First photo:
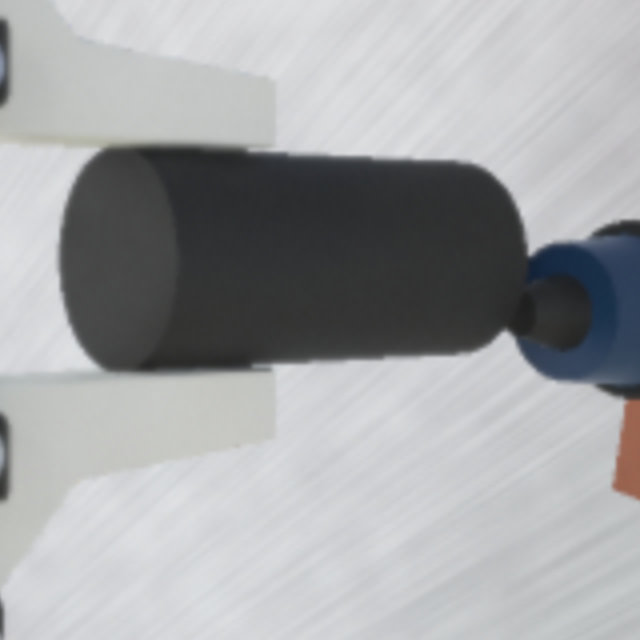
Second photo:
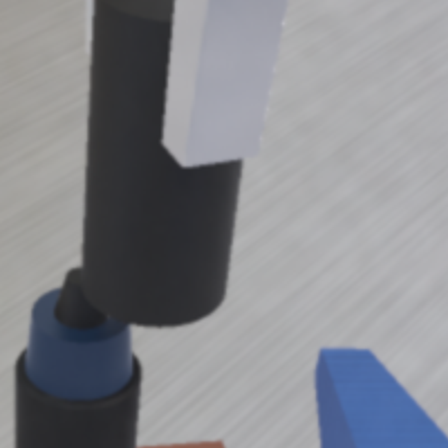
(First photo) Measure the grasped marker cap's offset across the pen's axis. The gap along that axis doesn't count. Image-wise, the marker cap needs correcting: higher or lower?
Lower
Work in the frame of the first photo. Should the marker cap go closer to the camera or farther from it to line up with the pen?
Closer
